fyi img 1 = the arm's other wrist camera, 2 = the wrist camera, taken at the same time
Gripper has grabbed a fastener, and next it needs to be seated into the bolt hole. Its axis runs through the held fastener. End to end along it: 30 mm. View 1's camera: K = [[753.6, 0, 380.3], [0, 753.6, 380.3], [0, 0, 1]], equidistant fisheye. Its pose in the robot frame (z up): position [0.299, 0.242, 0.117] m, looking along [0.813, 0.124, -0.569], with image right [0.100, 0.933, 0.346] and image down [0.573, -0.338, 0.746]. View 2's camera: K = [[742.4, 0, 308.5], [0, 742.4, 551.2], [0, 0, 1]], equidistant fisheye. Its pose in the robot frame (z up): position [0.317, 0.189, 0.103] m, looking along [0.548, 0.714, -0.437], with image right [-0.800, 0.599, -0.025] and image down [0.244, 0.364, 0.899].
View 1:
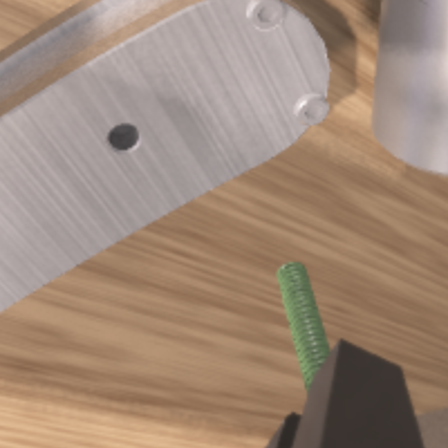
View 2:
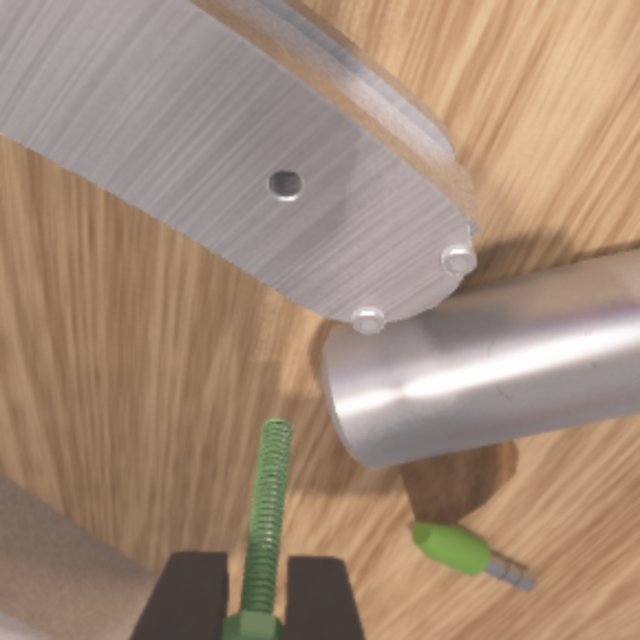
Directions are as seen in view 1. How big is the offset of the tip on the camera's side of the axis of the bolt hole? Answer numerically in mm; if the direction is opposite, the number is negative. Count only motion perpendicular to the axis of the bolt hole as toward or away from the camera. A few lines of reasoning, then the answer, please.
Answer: View 1: tip at x=291, y=272, bolt hole at x=124, y=138
View 2: tip at x=277, y=427, bolt hole at x=285, y=185
Let g be the gap along the axis, d the offset away from view 1's camera, and s the offset to the right in view 1
s ≈ 16.1 mm
In view 1 it looks 20.6 mm out along the axis: 0.52 g + 0.84 d - 0.12 s = 20.6
In view 2 it looks 1.3 mm across the axis (right is positive): -0.77 d + 0.64 s = 1.3
Solving: g = 24.4 mm, d = 11.7 mm
=> -11.7
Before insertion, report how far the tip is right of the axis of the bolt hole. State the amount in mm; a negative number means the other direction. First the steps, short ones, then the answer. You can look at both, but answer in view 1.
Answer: Tip at x=291, y=272, bolt hole at x=124, y=138
Gap along the axis ≈ 24.1 mm
Pushed straight in, it lands at x=249, y=168
Its miss has a component of 111.2 px right
Scale that way ≈ 6.92 px/mm
Offset = 111.2 / 6.92 = 16.1 mm
=> 16.1
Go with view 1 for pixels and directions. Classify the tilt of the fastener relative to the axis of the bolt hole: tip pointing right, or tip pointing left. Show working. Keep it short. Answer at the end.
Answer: Tip at x=291, y=272
10 mm back along its center line: x=306, y=328
If it were straight, that would be at x=314, y=327
The difference has a component of 7.3 px left
At about 8.38 px/mm, that's 7.3 / 8.38 = 0.9 mm
Its back end leans asin(0.9 / 10) = 5° that way, so its tip points right
=> right
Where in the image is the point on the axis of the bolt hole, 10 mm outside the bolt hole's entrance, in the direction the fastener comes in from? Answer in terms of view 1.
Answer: x=131, y=177
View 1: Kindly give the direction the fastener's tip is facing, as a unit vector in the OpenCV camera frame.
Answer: [-0.26, -0.76, 0.59]
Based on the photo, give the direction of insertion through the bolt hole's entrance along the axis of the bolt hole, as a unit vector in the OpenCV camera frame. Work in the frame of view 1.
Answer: [-0.35, -0.75, 0.57]
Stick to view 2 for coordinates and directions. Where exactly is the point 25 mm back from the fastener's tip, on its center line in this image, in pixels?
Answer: x=257, y=604
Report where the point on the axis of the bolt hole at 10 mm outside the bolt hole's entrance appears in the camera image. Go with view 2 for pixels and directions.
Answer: x=281, y=234
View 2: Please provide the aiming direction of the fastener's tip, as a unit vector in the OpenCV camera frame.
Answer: [0.07, -0.86, 0.50]
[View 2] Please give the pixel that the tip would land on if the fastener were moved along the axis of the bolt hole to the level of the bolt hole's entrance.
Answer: x=285, y=294
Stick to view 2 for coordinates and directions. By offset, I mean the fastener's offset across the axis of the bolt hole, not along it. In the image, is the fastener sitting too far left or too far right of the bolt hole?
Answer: Right
